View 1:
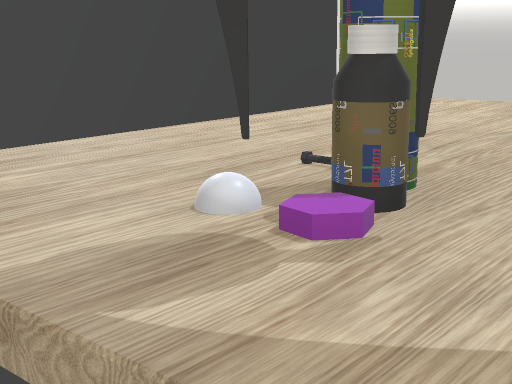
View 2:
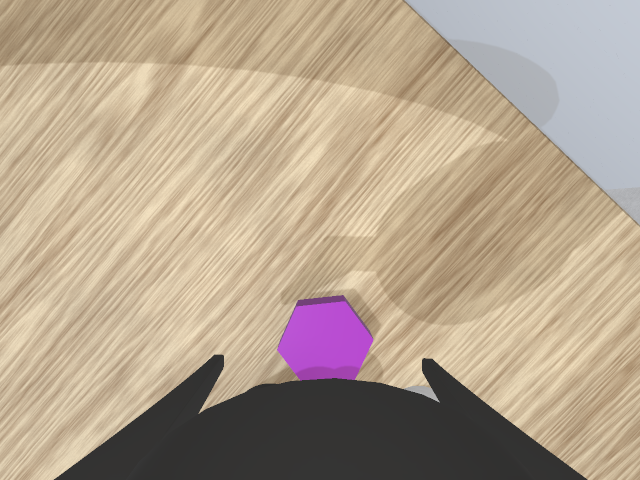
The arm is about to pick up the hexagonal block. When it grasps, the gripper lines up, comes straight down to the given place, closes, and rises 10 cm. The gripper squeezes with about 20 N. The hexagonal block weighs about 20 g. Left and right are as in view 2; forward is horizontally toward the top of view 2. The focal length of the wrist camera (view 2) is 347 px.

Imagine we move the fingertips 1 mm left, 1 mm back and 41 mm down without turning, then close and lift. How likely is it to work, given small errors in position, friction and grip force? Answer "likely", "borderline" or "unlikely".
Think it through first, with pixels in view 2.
Open fingertips: [243, 329] and [398, 331]
Their height above the table: 7 mm
Way in: clear.
The fingers overlap it by 6 mm from their tips.
Width at the pads: 47 mm
Once gripped, the pads press on it about 10° from head-on.
Weight: about 20 g
Center of mass: [325, 340], 6 mm horizontally from the middle of where it's gripped
The pads can hold that.
Answer: likely

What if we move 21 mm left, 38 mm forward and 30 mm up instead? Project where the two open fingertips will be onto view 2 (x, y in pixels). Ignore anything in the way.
[129, 288] and [387, 293]

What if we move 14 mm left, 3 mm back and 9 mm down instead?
[198, 358] and [384, 362]
